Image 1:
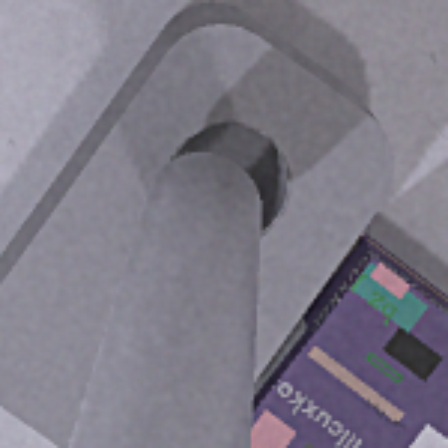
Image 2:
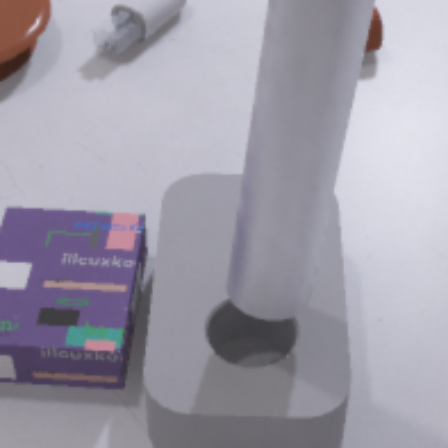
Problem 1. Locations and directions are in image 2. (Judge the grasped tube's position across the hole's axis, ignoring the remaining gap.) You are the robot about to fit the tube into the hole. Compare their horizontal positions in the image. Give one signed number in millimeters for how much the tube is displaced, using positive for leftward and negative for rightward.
-4 mm

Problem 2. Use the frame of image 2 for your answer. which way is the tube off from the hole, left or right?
right

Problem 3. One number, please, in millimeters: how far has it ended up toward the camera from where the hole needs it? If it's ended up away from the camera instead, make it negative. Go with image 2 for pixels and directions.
-4 mm

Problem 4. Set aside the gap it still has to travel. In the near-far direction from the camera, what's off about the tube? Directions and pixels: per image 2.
It's too far from the camera.

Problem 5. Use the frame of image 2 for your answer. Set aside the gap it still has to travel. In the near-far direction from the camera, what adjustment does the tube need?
Move it nearer the camera.

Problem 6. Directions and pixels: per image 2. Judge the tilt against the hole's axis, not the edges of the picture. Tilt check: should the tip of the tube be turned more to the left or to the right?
right

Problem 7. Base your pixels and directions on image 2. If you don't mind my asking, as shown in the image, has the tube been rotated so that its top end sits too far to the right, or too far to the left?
Its top end sits 5.4° too far to the right.

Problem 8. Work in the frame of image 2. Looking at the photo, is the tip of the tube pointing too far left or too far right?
It's pointing too far left.

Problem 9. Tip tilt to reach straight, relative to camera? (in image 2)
5.0° away from the camera.
